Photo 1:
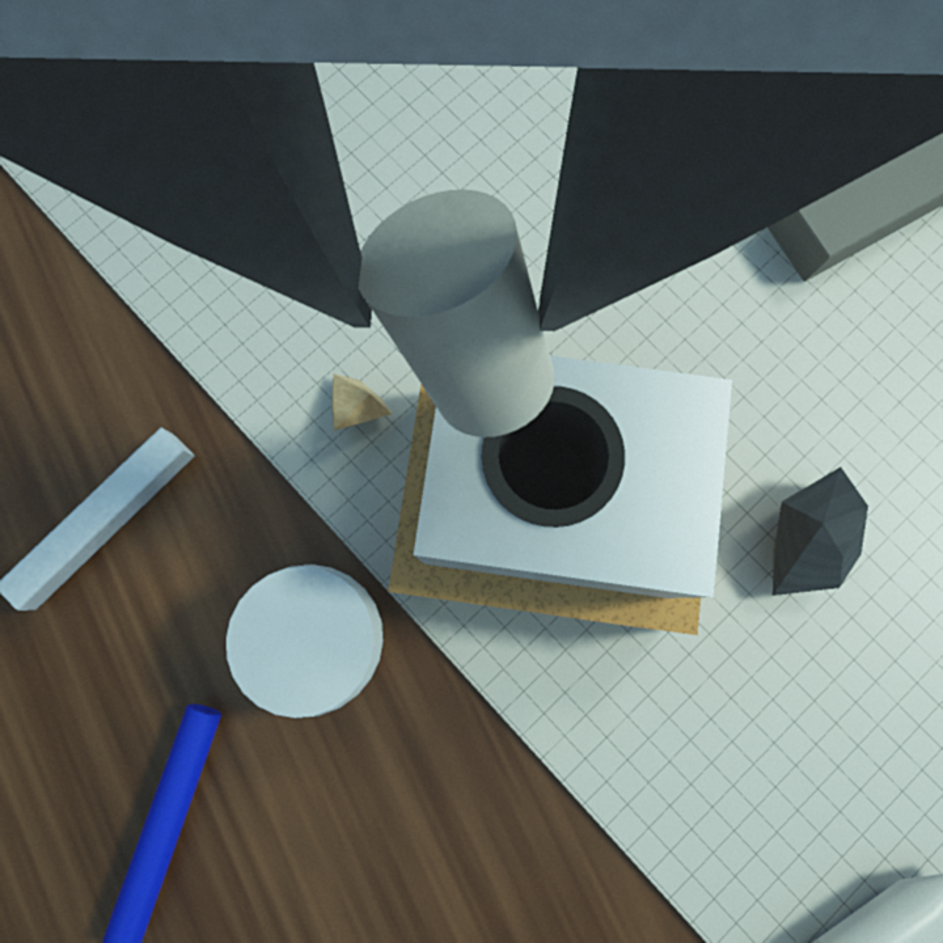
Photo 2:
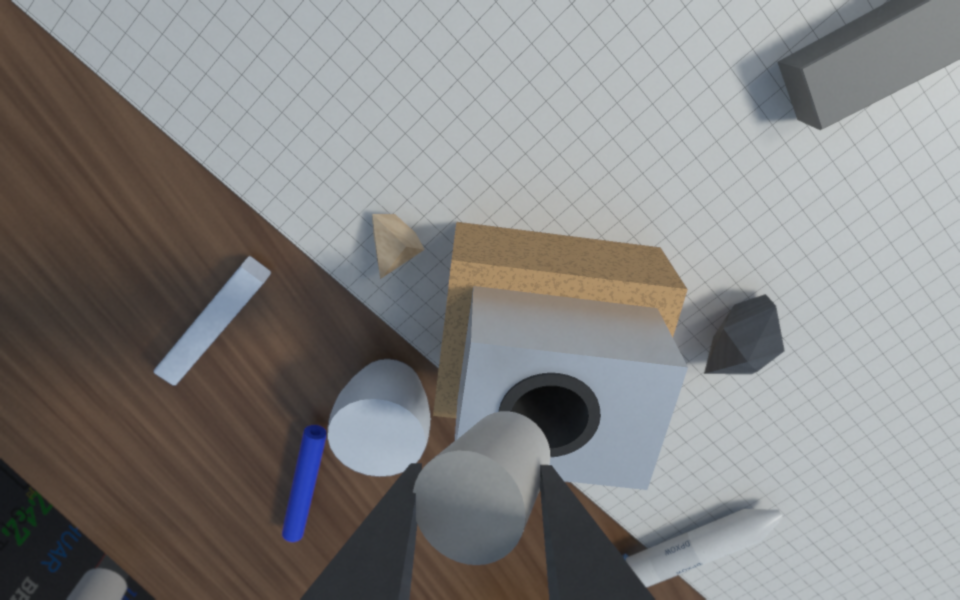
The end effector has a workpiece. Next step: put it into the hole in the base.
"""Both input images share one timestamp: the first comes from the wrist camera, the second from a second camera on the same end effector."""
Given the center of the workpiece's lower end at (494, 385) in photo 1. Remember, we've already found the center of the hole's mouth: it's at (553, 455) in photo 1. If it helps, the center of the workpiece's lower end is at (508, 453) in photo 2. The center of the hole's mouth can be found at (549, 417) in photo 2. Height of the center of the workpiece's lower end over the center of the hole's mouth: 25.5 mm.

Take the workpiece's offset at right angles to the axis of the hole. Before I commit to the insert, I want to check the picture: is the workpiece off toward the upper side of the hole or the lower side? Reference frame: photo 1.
It's off toward the upper side in the picture.

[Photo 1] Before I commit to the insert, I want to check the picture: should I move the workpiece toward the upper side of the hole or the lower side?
Move it toward the lower side in the picture.

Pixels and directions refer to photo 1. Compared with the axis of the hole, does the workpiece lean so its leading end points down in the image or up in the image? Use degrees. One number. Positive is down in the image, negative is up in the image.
20

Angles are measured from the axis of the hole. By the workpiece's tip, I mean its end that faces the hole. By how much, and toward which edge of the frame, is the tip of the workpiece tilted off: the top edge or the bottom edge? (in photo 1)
20° toward the bottom edge

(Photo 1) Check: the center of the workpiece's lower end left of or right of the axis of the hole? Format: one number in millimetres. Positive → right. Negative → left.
-13

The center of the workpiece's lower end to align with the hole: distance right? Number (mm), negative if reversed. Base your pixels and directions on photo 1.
13

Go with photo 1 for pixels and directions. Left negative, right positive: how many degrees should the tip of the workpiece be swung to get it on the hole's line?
-16°

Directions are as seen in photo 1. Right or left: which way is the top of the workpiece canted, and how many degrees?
Left, 16 degrees
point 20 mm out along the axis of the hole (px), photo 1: (564, 434)
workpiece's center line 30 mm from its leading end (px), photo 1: (443, 271)
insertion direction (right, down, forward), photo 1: [0.00, 0.17, 0.99]
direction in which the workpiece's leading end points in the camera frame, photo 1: [0.28, 0.48, 0.83]
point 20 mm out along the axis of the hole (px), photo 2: (555, 462)
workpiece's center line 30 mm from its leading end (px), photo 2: (473, 499)
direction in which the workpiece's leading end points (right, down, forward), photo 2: [0.29, -0.11, 0.95]
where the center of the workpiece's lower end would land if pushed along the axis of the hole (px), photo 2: (505, 396)
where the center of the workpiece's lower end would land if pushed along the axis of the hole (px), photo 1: (491, 418)

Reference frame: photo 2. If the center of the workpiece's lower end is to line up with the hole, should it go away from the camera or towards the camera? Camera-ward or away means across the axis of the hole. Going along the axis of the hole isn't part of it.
away

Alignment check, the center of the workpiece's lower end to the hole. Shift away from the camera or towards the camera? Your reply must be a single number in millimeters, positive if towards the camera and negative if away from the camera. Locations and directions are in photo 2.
-9

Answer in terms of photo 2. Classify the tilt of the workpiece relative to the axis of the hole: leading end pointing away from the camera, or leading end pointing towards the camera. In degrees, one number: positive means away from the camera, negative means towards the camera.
22
